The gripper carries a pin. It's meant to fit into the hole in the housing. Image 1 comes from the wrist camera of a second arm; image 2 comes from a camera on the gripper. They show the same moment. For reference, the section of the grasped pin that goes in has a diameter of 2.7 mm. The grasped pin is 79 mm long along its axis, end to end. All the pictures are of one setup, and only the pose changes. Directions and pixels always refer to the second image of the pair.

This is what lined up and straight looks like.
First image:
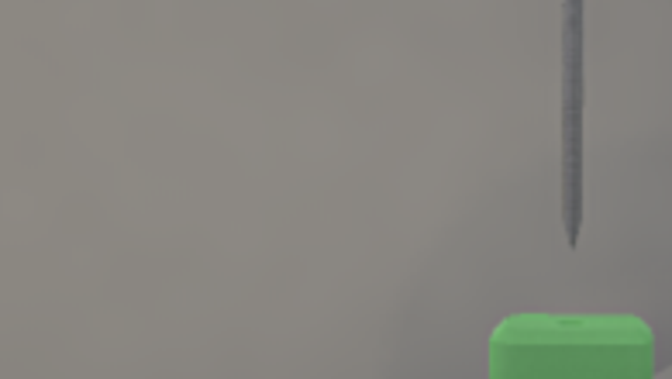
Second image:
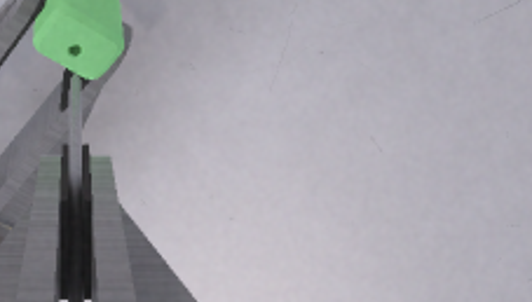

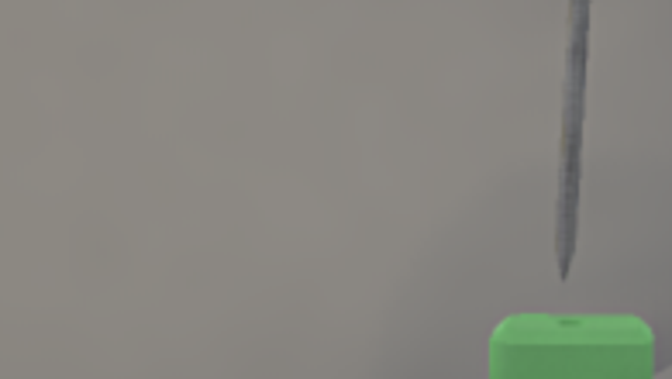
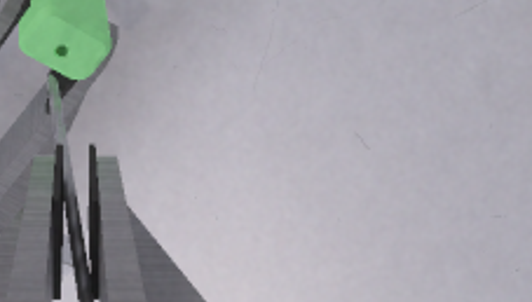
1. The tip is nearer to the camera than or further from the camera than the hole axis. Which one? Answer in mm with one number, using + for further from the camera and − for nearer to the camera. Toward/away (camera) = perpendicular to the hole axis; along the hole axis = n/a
2.5
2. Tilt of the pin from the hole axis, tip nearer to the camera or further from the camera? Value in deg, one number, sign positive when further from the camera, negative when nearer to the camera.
0
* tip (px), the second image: (50, 74)
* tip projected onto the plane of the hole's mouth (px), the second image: (50, 61)
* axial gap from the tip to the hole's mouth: 6.1 mm

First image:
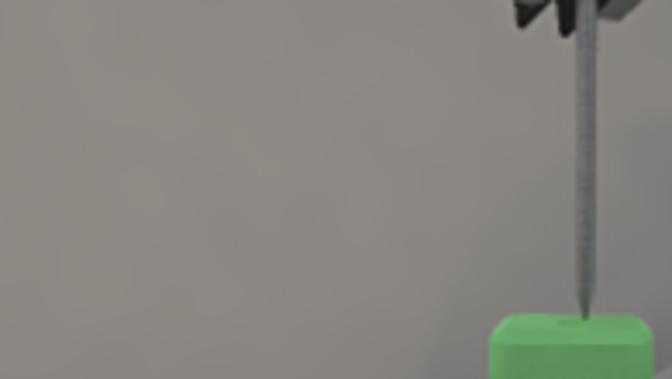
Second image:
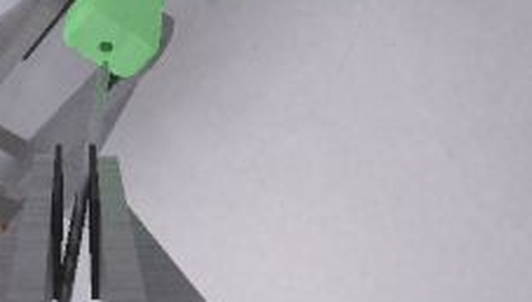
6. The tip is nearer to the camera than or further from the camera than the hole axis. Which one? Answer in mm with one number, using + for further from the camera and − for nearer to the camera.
2.9
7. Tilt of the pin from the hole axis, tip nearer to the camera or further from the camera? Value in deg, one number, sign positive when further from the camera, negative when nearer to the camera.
0
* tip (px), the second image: (106, 59)
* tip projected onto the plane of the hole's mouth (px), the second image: (106, 58)
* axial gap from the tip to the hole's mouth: 0.7 mm

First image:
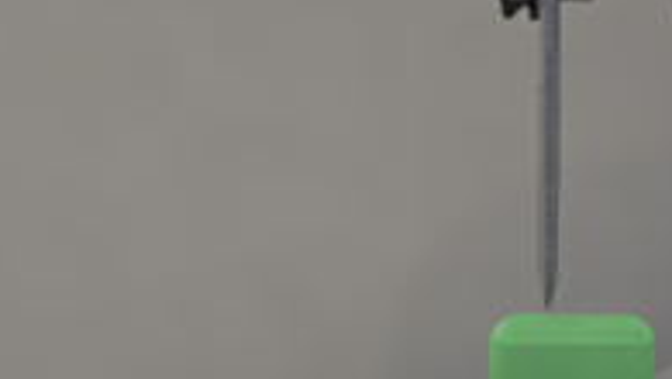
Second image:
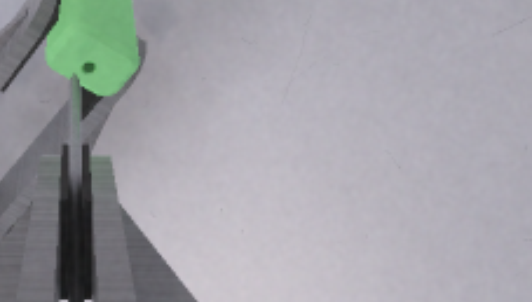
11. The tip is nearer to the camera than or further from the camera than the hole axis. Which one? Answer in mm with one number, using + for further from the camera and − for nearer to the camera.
-0.1
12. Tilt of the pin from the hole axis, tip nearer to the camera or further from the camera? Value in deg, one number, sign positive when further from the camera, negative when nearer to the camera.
0
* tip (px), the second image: (74, 72)
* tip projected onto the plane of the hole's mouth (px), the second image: (74, 68)
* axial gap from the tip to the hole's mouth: 2.1 mm
